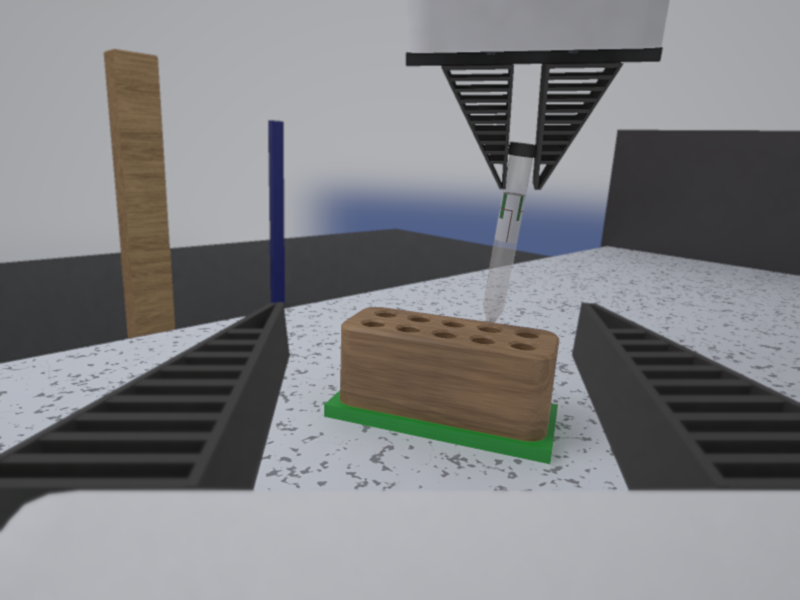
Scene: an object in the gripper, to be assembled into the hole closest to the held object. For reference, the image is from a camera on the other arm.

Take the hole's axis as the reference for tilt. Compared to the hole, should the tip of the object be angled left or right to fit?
Right.

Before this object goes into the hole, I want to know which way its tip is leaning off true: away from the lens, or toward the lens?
Away from the lens

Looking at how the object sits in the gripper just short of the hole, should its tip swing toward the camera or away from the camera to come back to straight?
Its tip should swing 3° toward the camera.

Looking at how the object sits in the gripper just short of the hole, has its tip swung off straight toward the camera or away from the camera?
Its tip has swung 3° away from the camera.
